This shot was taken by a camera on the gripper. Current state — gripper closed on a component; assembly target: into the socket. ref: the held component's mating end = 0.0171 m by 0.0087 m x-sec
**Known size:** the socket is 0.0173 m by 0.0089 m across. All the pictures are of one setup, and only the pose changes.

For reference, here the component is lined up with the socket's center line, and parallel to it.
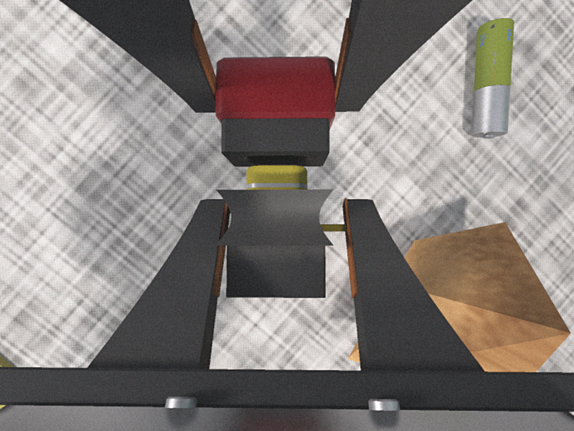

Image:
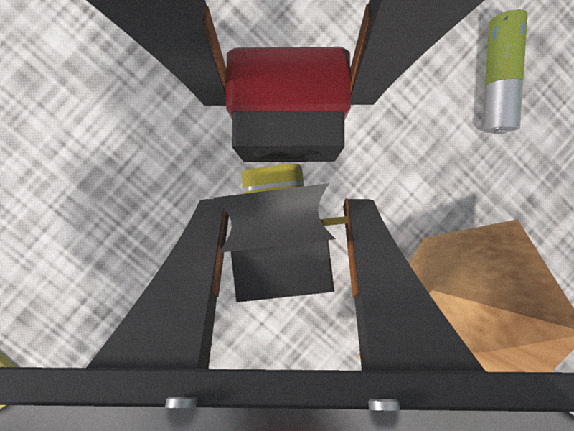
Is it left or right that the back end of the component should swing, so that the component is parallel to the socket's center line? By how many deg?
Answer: 7° left

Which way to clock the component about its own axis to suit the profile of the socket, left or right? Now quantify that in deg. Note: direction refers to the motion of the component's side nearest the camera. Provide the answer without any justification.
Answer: 1° right

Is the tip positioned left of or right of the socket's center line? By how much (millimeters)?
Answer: 4.8 mm left

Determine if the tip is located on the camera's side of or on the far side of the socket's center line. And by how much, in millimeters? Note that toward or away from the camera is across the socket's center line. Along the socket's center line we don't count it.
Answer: 3.0 mm to the far side

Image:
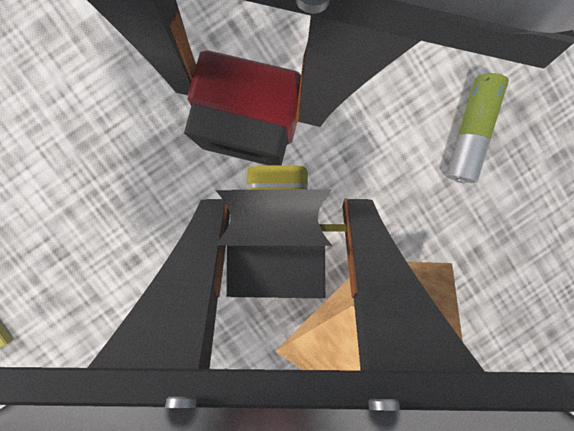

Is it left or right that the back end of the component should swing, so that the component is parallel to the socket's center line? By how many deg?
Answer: 14° left

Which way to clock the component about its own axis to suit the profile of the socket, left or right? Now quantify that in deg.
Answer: 2° right

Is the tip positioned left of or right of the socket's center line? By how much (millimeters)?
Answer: 12.6 mm right

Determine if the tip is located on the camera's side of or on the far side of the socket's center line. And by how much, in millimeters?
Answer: 9.8 mm to the camera's side

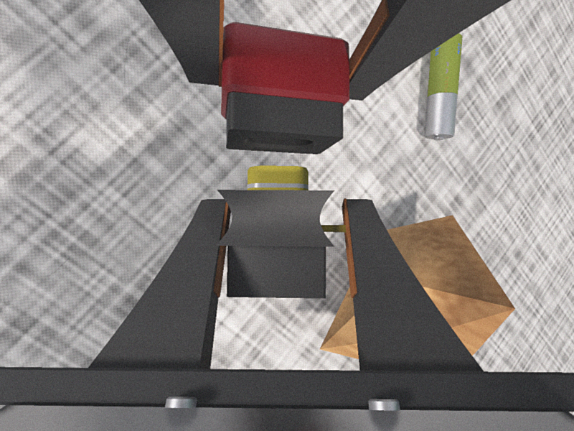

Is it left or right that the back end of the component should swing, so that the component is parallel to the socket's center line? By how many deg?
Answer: 0°

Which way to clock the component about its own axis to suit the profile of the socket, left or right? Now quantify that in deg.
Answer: 14° right

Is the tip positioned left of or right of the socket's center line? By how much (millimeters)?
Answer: 0.7 mm left

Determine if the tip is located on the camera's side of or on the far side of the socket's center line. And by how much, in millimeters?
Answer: 6.0 mm to the far side

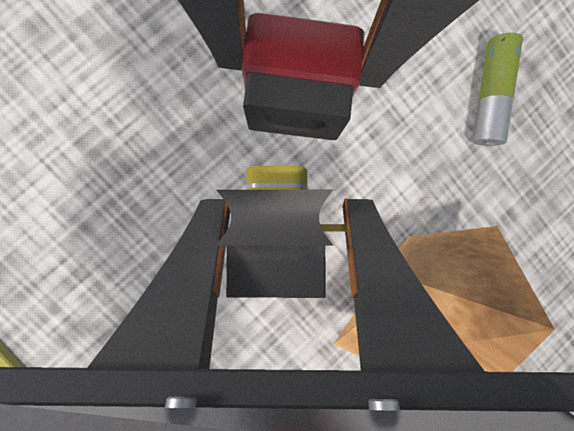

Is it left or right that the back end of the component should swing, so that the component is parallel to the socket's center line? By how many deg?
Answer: 6° left

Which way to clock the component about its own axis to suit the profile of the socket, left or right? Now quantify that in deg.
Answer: 3° right

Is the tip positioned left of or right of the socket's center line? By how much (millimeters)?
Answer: 3.6 mm left

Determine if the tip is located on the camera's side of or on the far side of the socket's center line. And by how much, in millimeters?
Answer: 0.9 mm to the far side

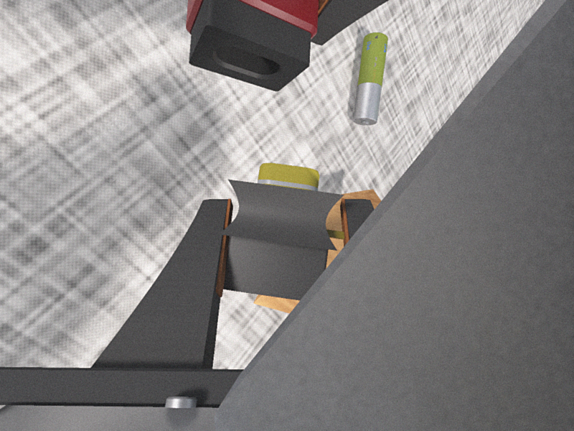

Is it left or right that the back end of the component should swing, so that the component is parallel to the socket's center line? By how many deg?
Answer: 5° right

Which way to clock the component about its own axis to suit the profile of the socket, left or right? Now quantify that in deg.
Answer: 31° right

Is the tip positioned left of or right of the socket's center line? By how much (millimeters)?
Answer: 13.0 mm right

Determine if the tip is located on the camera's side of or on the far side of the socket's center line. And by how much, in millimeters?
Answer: 5.8 mm to the far side

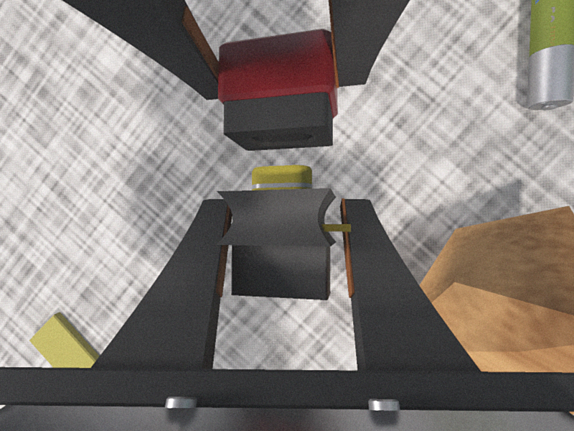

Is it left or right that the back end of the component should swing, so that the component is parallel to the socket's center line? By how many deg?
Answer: 0°

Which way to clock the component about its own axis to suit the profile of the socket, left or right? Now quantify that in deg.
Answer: 0°

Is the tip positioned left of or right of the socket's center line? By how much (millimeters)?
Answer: 0.1 mm right

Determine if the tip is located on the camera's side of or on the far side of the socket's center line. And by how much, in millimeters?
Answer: 0.0 mm

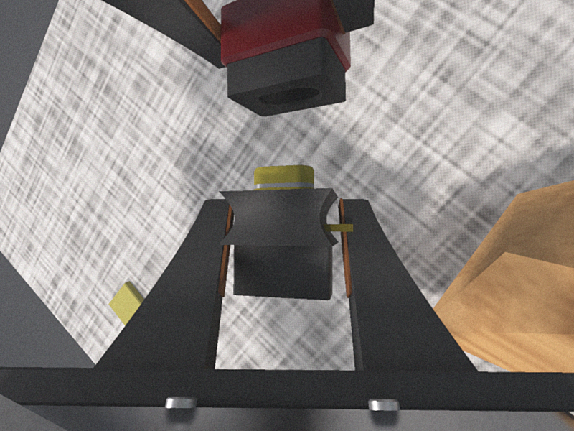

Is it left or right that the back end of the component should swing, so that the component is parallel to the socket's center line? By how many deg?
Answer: 1° right

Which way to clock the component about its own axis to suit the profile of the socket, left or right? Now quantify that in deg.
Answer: 13° left

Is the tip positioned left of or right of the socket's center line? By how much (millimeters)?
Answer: 1.5 mm left

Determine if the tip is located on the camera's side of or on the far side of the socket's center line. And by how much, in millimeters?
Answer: 2.9 mm to the far side
